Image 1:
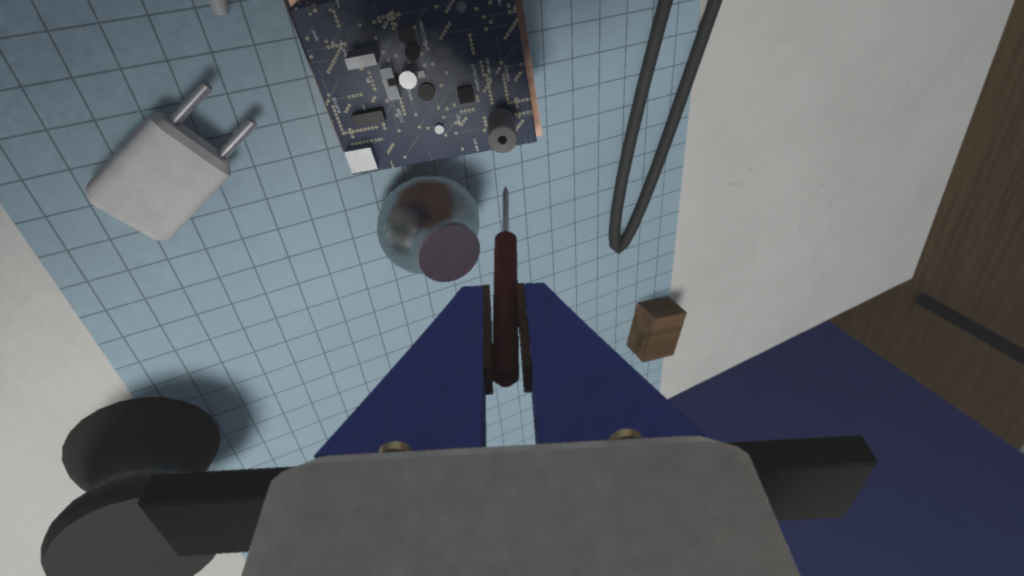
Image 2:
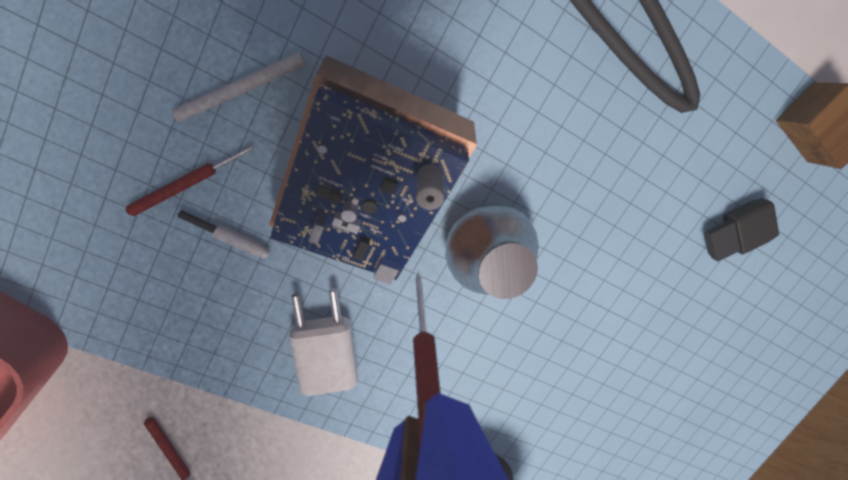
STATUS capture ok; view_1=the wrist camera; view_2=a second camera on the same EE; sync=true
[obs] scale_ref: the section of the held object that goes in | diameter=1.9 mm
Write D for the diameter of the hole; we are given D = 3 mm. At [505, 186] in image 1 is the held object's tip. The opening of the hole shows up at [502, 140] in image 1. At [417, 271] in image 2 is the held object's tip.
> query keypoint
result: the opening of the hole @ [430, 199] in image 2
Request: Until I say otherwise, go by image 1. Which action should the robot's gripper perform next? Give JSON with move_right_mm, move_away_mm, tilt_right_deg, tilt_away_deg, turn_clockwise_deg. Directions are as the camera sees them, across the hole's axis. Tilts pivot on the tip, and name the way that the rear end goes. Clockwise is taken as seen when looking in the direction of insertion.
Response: {"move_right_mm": 0.0, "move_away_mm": 3.6, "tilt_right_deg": 2, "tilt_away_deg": -8, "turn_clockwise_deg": 0}
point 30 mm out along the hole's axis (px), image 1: [505, 183]
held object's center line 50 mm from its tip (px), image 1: [505, 321]
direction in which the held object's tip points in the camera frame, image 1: [-0.01, -0.74, 0.68]
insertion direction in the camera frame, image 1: [-0.05, -0.63, 0.78]
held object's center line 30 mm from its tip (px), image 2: [426, 365]
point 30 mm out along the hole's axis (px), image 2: [428, 256]
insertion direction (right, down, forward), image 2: [0.02, -0.65, 0.76]
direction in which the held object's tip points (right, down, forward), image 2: [-0.08, -0.73, 0.68]
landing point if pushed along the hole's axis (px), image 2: [421, 194]
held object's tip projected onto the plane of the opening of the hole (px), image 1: [501, 130]
